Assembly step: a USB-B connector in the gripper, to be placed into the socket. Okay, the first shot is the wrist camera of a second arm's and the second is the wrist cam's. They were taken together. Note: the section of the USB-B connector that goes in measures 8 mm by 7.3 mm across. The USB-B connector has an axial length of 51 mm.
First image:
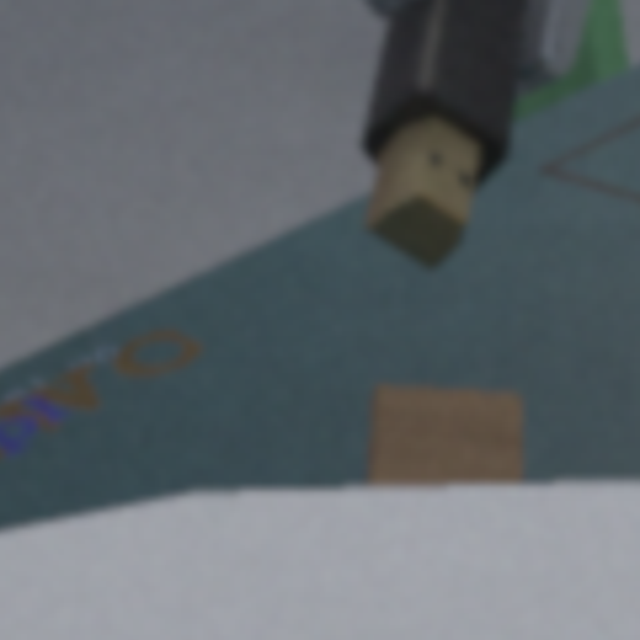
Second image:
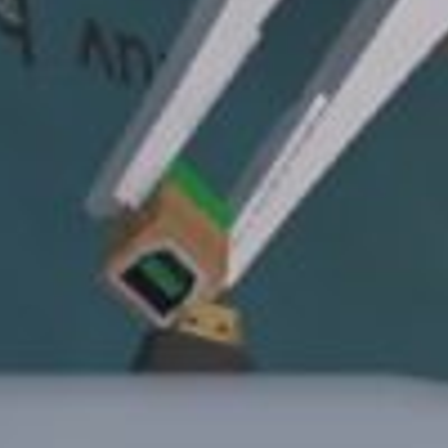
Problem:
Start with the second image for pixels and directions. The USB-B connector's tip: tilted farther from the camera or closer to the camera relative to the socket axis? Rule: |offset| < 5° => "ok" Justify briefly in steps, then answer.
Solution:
If it were straight, the USB-B connector would be seen about 28° from end-on
It's seen about 27° from end-on
Its back end leans 28 - 27 = 1° closer to the camera, so its tip points farther from the camera
So: ok

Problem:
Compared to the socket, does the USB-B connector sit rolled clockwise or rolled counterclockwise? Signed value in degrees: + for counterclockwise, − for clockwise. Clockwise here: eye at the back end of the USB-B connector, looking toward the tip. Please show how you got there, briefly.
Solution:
Across its tip, its midline runs from (174, 322) to (240, 340)
Matched to the socket, that would run from (183, 307) to (231, 355)
So it's rolled about 34° counterclockwise
So: 34

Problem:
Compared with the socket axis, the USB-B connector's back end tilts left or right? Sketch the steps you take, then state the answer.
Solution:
Tip at (207, 331)
10 mm back along its center line: (195, 370)
If it were straight, that would be at (203, 373)
The difference has a component of 8.2 px left
At about 8.99 px/mm, that's 8.2 / 8.99 = 0.9 mm
Its back end leans asin(0.9 / 10) = 5° that way, so its tip points right
So: Left

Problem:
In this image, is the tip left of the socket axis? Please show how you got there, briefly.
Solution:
Tip at (207, 331), socket at (161, 279)
Gap along the axis ≈ 18.8 mm
Pushed straight in, it lands at (214, 262)
Its miss has a component of 50.1 px right
Scale that way ≈ 7.72 px/mm
Offset = 50.1 / 7.72 = 6.5 mm
So: No

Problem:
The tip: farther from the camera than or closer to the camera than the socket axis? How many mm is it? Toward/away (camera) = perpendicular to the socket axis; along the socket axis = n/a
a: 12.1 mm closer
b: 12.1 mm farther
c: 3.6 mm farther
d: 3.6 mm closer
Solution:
d

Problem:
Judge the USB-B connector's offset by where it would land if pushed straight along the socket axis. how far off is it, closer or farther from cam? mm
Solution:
closer, 3.6 mm

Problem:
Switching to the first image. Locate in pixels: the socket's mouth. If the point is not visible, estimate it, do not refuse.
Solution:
(443, 435)

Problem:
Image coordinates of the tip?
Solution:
(420, 230)

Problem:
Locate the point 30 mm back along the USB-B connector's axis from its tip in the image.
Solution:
(451, 47)

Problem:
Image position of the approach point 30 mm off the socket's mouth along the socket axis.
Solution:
(449, 205)

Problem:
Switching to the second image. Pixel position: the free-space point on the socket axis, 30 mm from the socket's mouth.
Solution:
(141, 397)

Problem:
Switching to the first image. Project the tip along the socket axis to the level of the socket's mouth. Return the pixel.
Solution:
(414, 381)

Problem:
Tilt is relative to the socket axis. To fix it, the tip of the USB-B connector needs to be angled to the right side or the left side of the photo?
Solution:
It needs to be angled to the right side.

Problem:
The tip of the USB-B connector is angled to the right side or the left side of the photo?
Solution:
It is angled to the left side.
